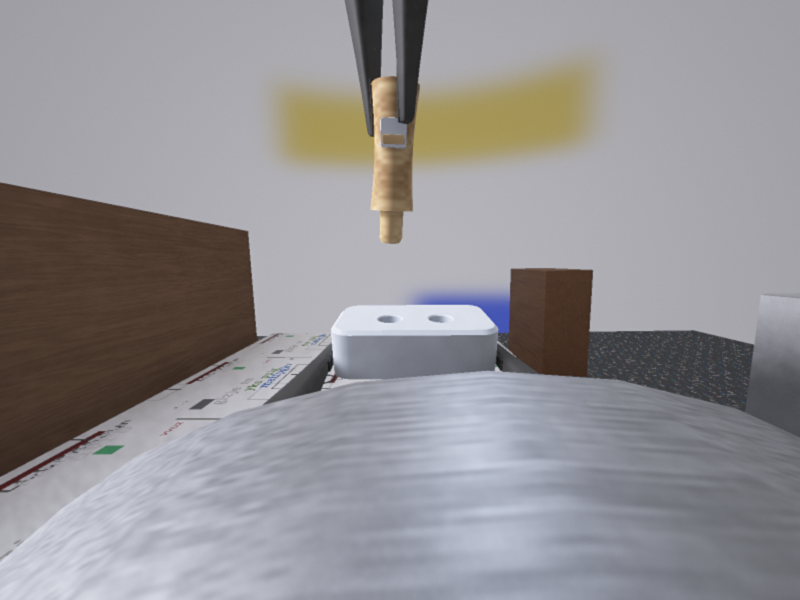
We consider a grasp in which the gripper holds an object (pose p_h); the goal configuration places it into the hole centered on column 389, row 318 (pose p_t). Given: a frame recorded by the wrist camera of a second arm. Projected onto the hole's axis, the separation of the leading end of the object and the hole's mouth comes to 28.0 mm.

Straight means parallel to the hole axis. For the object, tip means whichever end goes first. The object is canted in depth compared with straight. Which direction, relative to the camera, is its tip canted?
Away from the camera
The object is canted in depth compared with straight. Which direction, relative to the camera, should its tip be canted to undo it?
Toward the camera
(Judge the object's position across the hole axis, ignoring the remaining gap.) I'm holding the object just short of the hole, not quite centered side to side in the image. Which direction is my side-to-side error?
Rightward.
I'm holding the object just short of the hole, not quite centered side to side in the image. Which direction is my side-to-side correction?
Leftward.
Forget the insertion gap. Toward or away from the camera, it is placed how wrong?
Too far away from the camera
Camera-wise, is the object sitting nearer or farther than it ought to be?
farther
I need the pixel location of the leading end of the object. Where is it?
(390, 242)
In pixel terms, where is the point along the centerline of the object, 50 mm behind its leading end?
(395, 89)
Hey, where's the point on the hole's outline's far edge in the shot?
(389, 314)
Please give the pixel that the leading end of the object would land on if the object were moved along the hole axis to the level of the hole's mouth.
(392, 311)
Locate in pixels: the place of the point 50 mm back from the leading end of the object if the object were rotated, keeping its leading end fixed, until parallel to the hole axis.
(388, 93)
